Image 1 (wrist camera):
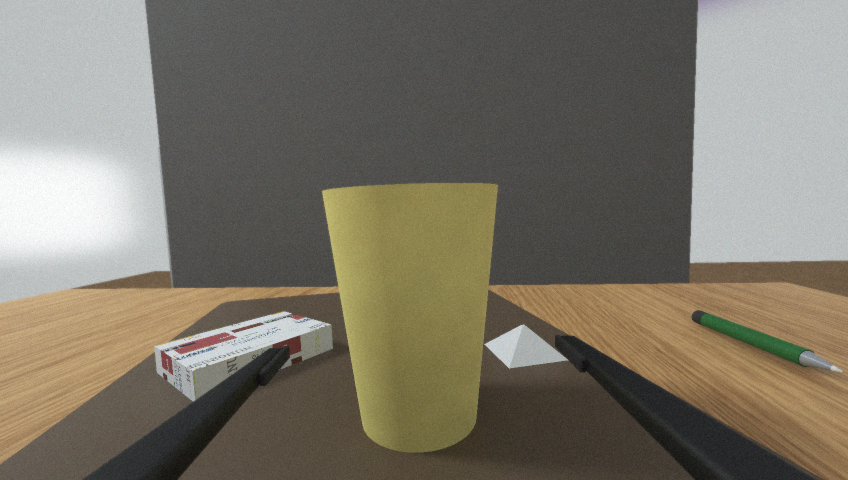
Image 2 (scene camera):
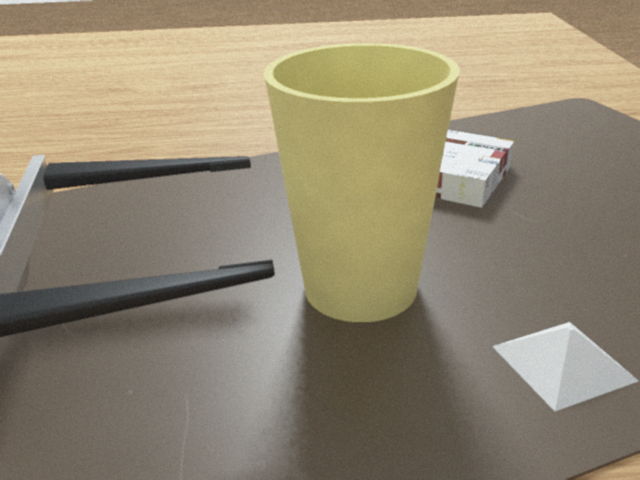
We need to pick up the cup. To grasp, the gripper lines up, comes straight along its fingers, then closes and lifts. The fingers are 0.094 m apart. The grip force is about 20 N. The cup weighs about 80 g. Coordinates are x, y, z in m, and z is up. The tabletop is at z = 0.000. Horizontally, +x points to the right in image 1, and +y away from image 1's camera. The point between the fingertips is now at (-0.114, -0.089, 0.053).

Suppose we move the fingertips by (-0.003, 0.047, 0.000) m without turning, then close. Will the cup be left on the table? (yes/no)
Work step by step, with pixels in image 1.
Open fingertips: (318, 313) and (512, 306)
Their height above the table: 0.053 m
Way in: clear.
The fingers overlap it by 0.034 m from their tips.
Width at the pads: 0.066 m
Once gripped, the pads press on it about 5° from head-on.
Weight: about 80 g
Center of mass: (415, 309)
The pads can hold that.
Answer: no

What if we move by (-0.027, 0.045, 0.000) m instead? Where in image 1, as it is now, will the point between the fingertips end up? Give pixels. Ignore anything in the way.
(366, 312)

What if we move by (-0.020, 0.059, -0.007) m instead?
(385, 317)

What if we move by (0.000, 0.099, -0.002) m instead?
(423, 289)

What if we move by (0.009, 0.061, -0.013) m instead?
(441, 324)

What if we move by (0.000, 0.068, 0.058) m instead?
(419, 190)

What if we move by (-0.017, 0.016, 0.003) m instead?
(380, 325)

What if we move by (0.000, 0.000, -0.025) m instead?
(425, 412)
